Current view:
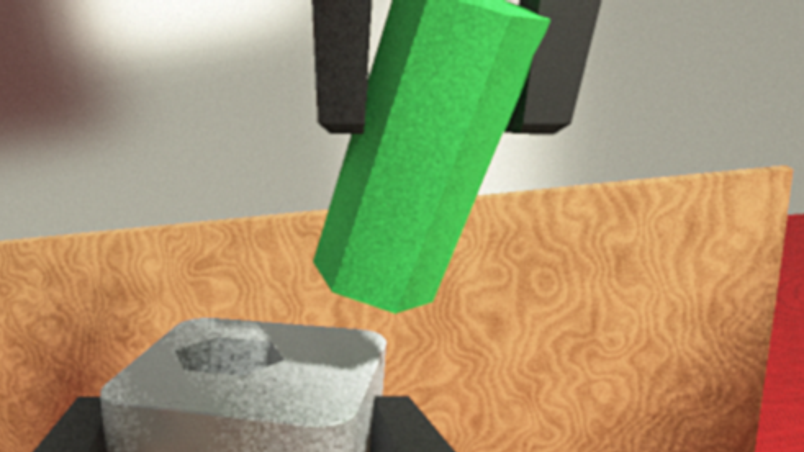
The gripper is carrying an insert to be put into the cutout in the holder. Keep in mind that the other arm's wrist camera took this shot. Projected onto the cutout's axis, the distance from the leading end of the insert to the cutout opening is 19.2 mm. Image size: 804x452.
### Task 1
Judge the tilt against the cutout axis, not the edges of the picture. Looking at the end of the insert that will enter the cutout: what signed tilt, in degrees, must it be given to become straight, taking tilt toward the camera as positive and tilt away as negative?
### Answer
10°
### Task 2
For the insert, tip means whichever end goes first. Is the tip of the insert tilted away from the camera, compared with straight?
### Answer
Yes
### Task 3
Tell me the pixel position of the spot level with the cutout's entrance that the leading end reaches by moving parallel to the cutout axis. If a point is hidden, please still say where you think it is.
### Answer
(366, 375)
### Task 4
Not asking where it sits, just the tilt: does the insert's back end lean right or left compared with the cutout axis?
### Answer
Right
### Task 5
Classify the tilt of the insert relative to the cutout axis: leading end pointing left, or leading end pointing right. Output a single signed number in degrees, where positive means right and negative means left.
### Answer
-14
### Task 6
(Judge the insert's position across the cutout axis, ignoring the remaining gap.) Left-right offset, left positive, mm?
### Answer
-28.7 mm
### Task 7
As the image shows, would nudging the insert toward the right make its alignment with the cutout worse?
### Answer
Yes
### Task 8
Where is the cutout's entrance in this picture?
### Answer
(228, 355)
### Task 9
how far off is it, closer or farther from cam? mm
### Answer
closer, 11.3 mm
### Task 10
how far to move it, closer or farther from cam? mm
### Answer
farther, 11.3 mm
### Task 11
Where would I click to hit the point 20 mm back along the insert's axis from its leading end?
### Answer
(408, 180)
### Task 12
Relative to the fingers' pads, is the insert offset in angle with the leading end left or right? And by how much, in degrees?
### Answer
13 degrees left
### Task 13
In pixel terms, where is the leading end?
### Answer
(372, 281)
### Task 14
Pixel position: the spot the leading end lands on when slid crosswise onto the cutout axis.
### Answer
(226, 267)
